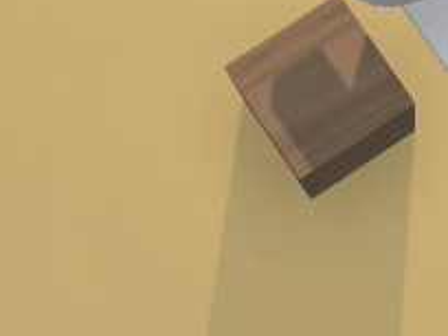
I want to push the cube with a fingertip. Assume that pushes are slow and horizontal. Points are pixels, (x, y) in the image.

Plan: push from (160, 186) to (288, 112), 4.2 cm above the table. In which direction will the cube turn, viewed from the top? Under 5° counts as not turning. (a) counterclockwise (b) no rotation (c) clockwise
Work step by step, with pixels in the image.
In the image, it goes mostly right.
The center of mass is at (324, 100). Projected to the push's height, it's at (322, 93).
The push's line passes through the center of mass.
Pushing right, through the center of mass, slides it with almost no turn.
Answer: b
